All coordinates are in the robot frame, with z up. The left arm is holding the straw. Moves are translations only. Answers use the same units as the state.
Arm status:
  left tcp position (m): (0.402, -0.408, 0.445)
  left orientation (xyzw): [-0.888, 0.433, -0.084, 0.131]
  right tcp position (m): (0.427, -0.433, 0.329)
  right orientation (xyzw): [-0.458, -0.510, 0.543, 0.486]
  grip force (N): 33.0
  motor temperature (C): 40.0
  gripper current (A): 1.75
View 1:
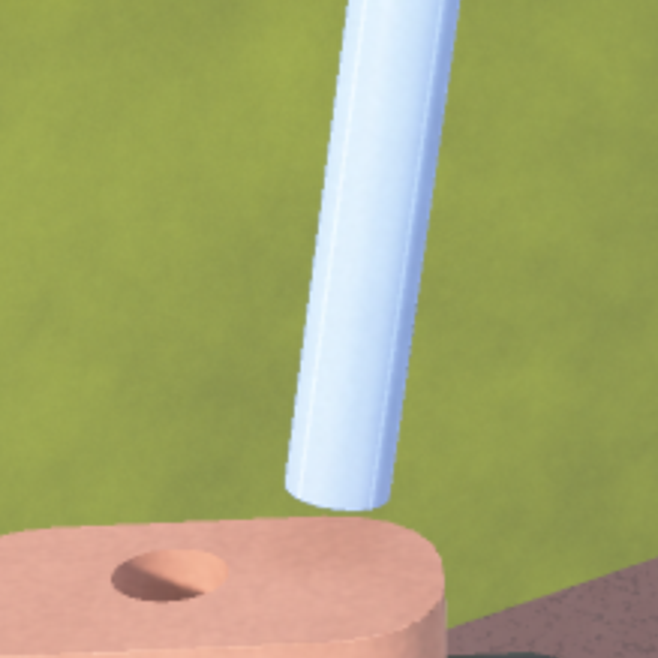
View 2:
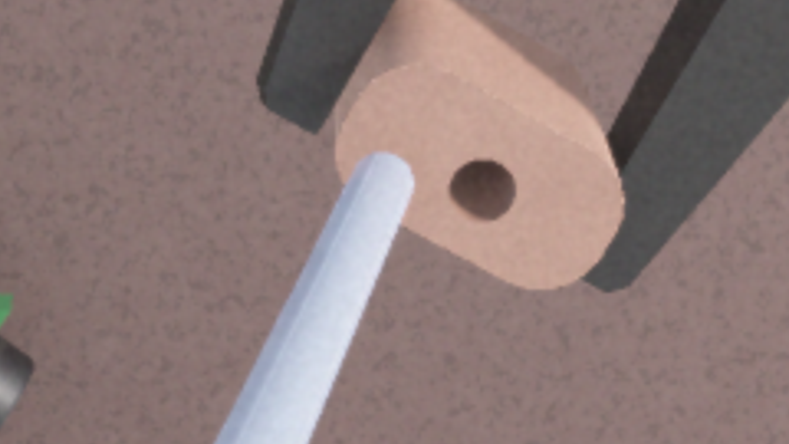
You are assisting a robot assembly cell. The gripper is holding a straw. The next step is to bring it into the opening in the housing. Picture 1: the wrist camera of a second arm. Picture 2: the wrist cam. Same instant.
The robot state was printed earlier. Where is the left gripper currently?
(0.402, -0.408, 0.445)

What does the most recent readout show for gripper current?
1.75 A
